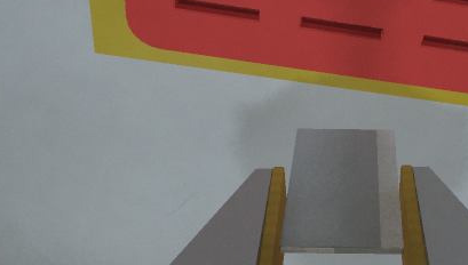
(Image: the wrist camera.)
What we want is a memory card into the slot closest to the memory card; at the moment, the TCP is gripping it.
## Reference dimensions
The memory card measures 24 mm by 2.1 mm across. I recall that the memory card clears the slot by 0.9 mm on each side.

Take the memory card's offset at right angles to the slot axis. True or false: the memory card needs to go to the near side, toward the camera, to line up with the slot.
True

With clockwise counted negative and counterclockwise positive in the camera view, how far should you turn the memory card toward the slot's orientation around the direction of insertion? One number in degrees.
-9°

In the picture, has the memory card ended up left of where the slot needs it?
No
